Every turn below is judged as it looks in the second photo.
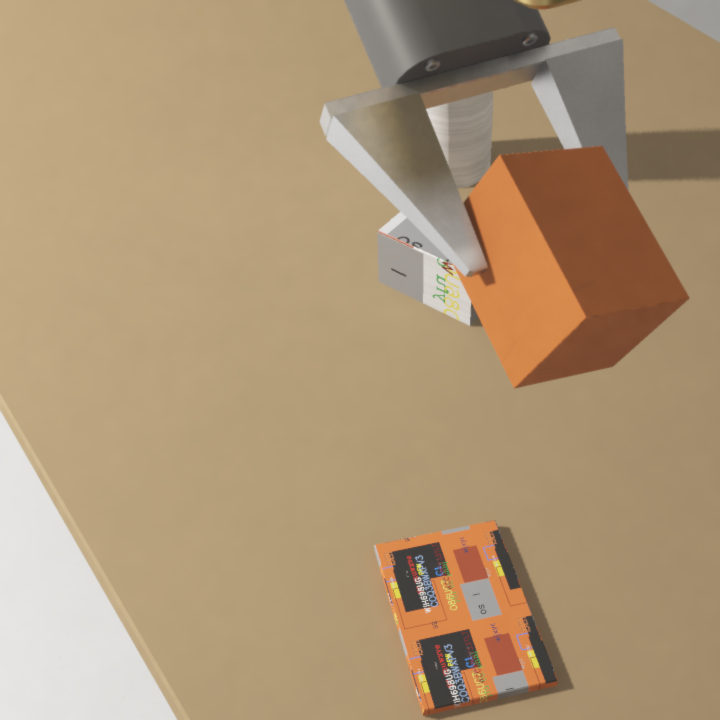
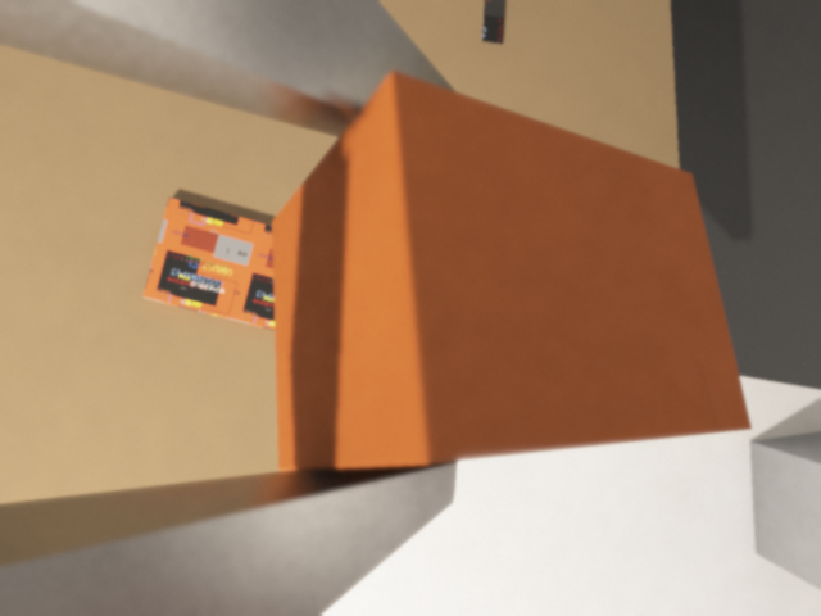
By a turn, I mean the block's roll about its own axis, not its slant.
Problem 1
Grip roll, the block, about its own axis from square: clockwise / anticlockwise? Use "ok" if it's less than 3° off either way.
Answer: anticlockwise

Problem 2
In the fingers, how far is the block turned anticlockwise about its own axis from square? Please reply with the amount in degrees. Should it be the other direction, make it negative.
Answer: 17
